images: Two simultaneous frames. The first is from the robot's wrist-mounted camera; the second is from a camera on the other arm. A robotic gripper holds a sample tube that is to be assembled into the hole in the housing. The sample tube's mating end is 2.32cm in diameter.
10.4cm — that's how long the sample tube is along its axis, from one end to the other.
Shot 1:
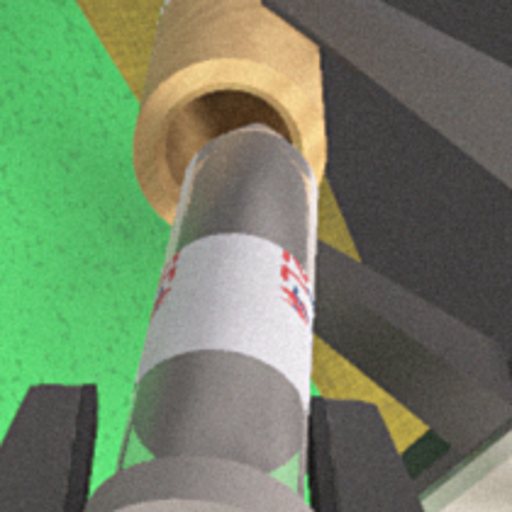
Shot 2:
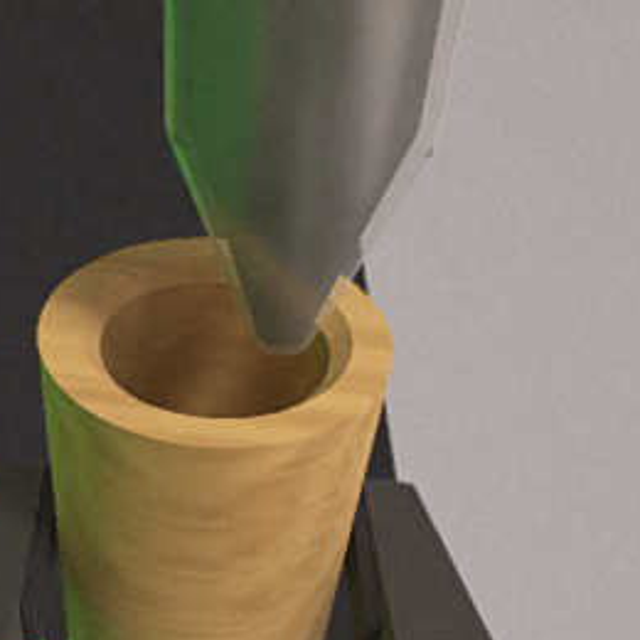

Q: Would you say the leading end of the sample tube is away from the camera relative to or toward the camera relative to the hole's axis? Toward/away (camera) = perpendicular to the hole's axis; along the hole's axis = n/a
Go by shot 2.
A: Toward
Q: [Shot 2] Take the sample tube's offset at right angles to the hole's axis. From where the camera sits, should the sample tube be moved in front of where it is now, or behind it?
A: behind
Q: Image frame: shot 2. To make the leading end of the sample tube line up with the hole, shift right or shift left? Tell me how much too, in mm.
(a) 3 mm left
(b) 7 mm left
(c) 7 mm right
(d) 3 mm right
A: b
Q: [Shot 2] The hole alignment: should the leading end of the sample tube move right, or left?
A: Left
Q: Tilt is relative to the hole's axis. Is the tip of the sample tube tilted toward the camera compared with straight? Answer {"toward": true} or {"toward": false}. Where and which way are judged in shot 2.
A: {"toward": true}
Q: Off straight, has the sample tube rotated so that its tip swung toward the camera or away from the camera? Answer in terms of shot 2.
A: Toward the camera
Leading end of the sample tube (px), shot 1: (257, 138)
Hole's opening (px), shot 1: (228, 158)
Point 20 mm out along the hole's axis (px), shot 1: (224, 213)
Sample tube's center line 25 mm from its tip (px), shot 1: (247, 209)
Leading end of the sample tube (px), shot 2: (280, 340)
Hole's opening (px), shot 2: (216, 330)
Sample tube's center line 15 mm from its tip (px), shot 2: (294, 193)
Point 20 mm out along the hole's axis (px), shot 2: (230, 133)
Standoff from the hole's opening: 1 mm
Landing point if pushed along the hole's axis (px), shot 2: (279, 346)
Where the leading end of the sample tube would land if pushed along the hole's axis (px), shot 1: (257, 136)
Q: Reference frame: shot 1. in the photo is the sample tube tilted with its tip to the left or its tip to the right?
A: right
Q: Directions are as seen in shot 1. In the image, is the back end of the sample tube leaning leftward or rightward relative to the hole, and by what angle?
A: Leftward, 3°
